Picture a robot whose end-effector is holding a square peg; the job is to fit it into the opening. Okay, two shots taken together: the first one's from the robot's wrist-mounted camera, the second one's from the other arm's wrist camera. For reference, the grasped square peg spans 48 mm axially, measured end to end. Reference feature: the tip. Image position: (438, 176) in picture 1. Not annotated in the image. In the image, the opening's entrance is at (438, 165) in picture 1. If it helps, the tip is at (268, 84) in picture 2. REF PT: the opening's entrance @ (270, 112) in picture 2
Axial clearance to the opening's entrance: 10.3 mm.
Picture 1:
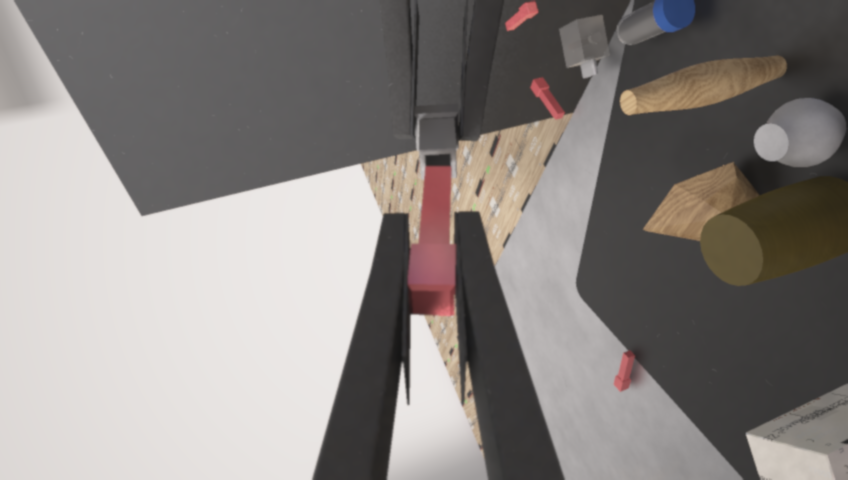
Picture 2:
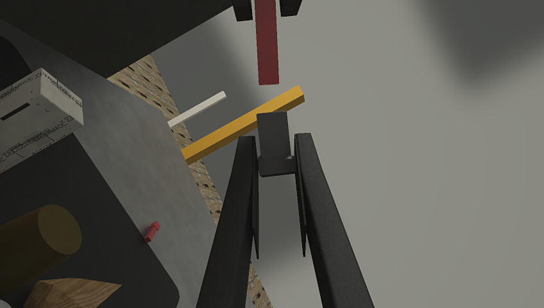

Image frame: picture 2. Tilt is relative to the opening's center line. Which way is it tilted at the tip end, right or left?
left
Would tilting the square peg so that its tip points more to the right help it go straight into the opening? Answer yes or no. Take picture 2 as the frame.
yes
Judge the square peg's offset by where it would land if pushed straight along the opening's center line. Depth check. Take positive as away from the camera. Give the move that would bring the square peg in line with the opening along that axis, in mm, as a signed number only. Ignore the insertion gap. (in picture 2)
+3.5
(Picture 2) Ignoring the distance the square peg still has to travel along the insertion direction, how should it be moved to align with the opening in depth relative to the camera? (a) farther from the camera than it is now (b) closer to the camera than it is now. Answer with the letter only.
a
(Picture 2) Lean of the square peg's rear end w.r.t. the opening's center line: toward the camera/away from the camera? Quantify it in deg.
toward, 2 degrees
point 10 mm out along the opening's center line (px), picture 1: (439, 185)
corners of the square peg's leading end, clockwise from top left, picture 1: (425, 166), (451, 166), (451, 187), (425, 187)
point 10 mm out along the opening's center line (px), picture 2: (268, 86)
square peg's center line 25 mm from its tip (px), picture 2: (265, 14)
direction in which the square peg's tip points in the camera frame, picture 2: [0.05, 0.99, 0.15]
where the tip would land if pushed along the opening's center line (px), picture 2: (271, 112)
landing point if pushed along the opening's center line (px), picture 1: (437, 155)
